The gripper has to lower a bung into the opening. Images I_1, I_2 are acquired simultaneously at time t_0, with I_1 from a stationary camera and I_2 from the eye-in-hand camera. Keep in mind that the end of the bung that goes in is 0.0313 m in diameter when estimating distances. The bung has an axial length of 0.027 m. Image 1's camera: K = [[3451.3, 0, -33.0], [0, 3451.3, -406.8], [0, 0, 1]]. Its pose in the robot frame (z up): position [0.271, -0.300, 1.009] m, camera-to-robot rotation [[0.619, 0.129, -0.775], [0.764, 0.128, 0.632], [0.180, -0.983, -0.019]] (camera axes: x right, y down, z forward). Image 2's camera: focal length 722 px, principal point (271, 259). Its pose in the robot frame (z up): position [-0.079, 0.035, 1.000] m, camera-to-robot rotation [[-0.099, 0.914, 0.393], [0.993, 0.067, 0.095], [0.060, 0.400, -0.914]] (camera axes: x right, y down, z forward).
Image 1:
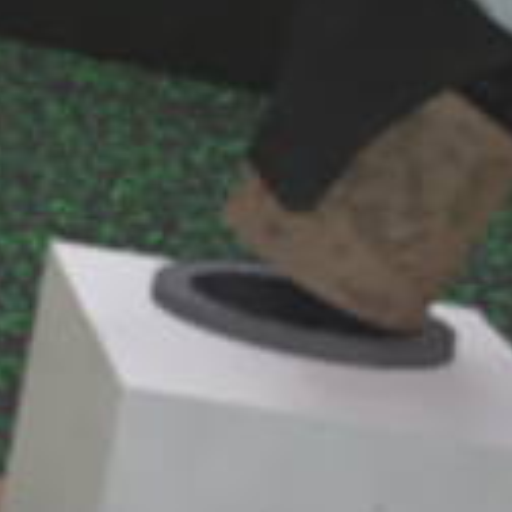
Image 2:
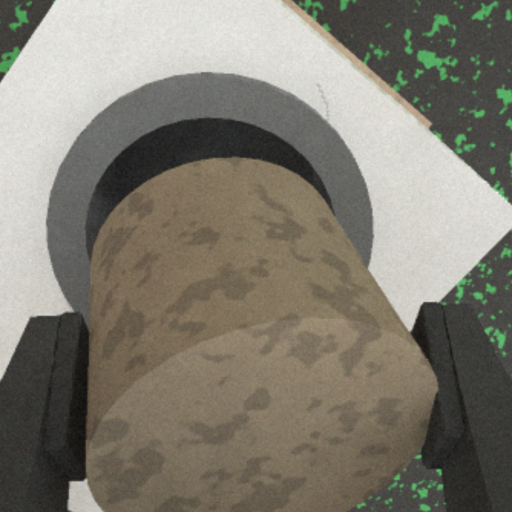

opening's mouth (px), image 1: (305, 303)
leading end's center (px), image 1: (319, 268)
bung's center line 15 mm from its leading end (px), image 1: (376, 171)
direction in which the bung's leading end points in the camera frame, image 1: [-0.49, 0.87, 0.09]
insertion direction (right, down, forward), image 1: [-0.18, 0.98, 0.02]
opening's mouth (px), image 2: (212, 241)
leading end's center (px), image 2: (217, 263)
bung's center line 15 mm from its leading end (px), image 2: (243, 354)
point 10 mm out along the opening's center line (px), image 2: (211, 275)
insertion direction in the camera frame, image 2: [-0.06, -0.40, 0.91]
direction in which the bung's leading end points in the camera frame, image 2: [-0.24, -0.63, 0.74]
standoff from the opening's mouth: 5.0 mm
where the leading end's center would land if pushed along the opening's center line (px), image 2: (218, 247)
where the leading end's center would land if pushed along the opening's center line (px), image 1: (312, 305)
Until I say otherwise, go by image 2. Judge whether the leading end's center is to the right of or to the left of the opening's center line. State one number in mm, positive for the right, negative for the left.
0.7
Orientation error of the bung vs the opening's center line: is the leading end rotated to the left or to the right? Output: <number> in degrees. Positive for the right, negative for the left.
-11
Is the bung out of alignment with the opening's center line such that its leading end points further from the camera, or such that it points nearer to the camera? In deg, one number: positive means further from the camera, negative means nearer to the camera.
-16
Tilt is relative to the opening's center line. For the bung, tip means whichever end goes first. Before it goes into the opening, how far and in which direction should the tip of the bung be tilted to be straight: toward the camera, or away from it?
16° away from the camera
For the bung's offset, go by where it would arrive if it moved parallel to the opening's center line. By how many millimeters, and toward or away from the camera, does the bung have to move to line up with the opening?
0.8 mm toward the camera.
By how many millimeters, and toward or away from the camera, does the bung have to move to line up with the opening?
0.8 mm toward the camera.
